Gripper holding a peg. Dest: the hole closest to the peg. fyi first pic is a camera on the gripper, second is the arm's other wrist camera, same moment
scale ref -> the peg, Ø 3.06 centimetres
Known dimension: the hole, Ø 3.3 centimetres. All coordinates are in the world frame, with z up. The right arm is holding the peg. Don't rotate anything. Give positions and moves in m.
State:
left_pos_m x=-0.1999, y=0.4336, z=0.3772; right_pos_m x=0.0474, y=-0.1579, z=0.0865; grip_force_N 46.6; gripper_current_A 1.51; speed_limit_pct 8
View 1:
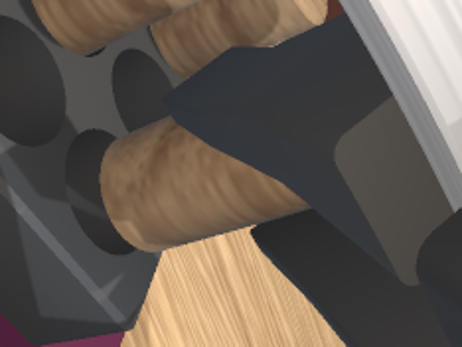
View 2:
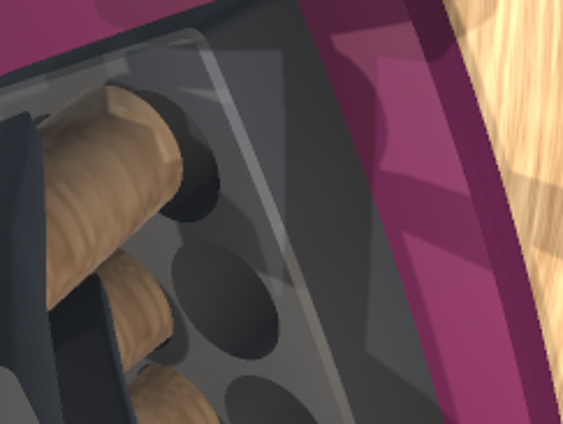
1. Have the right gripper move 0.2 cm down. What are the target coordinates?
x=0.0474, y=-0.1579, z=0.0845

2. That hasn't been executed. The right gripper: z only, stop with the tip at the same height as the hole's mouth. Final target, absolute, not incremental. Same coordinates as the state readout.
x=0.0474, y=-0.1579, z=0.0824
